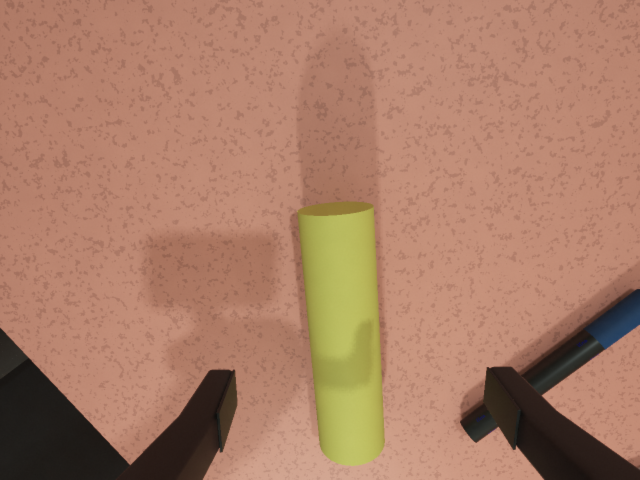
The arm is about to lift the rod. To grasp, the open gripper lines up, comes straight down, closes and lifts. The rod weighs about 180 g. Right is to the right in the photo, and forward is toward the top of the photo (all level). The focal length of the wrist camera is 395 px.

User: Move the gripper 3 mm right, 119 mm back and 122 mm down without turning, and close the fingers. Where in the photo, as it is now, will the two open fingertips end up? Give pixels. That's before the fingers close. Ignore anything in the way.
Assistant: (289, 433) and (393, 432)

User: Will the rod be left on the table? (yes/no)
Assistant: no
